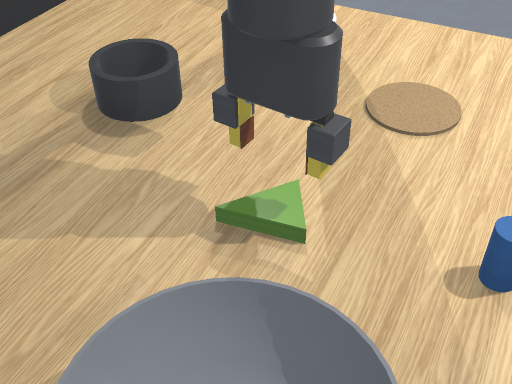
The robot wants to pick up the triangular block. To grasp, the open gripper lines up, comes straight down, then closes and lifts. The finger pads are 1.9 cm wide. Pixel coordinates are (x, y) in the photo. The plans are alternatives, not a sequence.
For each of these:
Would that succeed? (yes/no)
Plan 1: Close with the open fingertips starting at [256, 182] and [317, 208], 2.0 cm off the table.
no
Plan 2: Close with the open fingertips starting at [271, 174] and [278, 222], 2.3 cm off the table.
no
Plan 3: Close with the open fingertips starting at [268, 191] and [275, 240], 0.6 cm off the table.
yes
